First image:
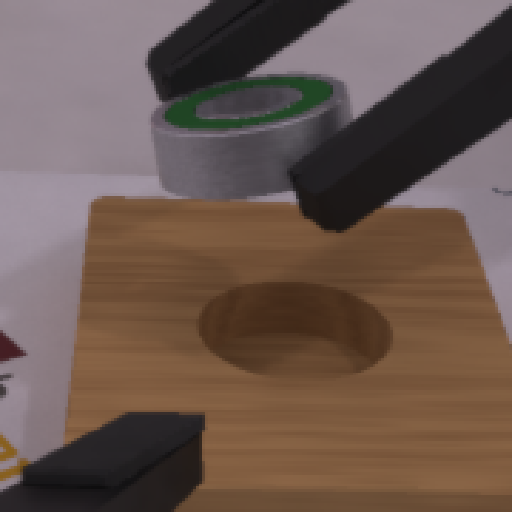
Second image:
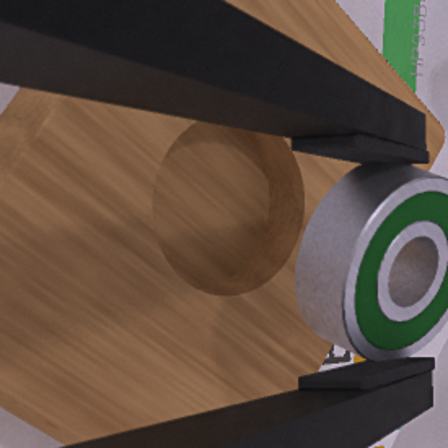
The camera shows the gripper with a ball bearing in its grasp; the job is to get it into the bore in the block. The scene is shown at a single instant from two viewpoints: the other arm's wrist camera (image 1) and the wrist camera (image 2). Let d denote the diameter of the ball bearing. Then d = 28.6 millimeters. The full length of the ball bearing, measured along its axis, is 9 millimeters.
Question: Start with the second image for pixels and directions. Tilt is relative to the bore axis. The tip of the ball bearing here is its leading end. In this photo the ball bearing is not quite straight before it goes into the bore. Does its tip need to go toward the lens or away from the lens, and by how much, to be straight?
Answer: Away from the lens, 7°
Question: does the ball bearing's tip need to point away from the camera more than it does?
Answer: yes
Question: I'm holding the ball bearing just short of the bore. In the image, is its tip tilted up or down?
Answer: Up
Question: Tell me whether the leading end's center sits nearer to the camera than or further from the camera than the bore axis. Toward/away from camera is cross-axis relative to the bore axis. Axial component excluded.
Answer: Further
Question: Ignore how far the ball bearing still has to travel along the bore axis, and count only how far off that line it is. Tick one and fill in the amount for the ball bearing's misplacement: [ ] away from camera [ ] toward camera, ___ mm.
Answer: Away from camera, 5 mm
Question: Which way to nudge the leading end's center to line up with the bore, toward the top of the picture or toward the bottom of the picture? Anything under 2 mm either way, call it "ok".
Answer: Up
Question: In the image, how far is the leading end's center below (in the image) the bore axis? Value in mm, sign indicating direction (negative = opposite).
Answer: 5
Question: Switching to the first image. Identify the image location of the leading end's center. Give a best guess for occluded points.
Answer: [258, 164]
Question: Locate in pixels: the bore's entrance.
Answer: [295, 328]
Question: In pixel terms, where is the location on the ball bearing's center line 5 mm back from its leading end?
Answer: [253, 131]
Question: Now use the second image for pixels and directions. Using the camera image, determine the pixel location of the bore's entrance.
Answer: [232, 204]
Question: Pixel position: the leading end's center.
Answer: [366, 251]
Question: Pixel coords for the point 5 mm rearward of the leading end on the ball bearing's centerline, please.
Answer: [391, 262]
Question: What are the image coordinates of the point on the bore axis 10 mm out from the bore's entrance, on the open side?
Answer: [272, 209]
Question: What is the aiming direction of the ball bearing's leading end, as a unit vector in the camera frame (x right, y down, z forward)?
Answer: [-0.78, -0.32, 0.53]
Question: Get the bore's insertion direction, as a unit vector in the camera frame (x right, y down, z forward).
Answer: [-0.75, -0.11, 0.65]
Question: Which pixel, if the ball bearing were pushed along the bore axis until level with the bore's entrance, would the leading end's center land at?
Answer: [256, 237]
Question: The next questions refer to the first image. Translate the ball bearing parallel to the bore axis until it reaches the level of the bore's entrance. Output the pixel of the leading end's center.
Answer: [247, 322]
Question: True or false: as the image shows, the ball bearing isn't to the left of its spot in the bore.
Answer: False
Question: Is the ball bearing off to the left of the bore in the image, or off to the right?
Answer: It's off to the left.
